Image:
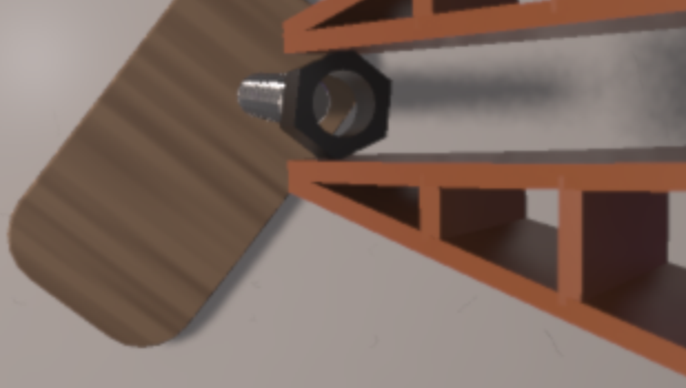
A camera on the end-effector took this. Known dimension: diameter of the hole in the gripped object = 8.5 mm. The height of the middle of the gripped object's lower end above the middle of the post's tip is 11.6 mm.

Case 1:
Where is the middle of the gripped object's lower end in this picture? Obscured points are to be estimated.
(327, 106)

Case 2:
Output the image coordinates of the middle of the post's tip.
(304, 102)

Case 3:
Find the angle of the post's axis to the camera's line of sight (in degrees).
15

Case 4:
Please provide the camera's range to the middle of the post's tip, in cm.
15.1 cm

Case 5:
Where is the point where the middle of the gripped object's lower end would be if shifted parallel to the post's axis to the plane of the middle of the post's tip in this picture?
(304, 103)

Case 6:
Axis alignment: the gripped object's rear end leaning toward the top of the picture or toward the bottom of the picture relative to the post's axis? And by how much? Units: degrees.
6° up
